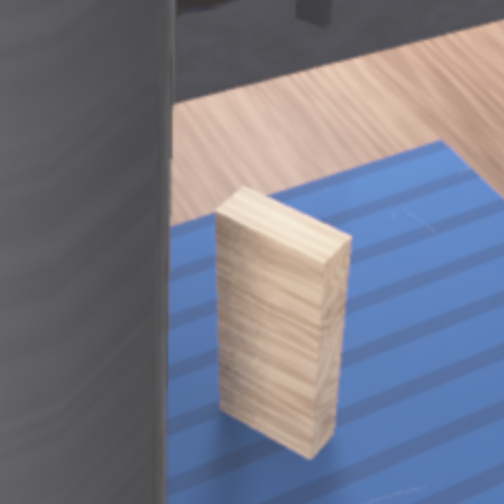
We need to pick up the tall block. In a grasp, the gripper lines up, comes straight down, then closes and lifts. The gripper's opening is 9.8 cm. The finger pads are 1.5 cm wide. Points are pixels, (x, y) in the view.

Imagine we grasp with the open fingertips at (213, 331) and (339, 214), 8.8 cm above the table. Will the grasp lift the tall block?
Yes.
